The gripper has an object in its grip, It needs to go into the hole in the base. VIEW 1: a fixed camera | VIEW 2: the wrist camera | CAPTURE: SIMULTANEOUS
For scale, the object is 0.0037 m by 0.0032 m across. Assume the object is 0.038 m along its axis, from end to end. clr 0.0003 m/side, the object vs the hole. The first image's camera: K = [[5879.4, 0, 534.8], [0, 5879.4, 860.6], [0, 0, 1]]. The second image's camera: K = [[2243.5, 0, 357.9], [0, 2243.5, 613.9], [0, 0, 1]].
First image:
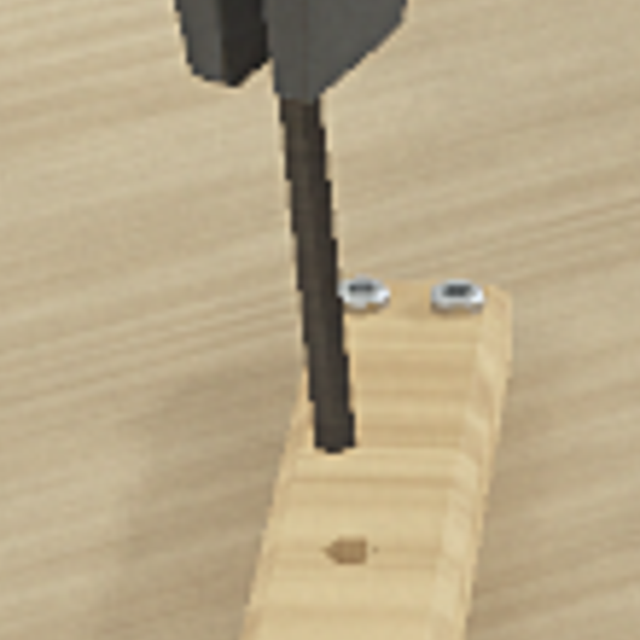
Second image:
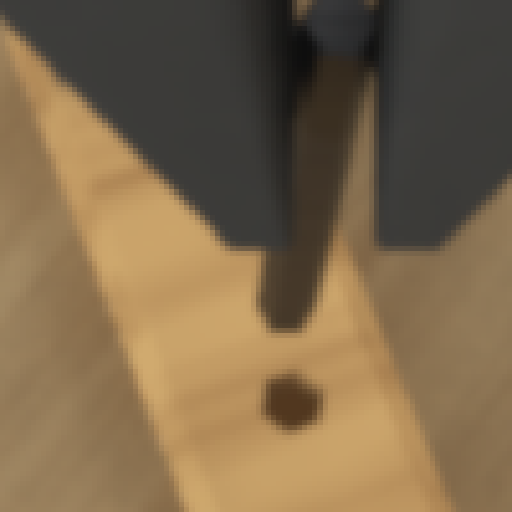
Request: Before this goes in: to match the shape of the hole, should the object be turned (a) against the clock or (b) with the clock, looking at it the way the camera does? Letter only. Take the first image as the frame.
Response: a
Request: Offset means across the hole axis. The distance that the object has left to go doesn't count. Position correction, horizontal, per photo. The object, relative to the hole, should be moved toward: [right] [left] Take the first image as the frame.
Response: Right
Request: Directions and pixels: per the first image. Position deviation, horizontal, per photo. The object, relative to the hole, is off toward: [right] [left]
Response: Left
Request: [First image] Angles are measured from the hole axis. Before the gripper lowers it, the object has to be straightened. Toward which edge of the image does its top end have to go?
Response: Right
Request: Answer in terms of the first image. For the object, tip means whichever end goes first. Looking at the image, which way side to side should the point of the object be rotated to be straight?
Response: Left
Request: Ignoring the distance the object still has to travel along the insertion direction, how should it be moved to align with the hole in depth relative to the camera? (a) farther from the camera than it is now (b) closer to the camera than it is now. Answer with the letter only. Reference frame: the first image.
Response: a
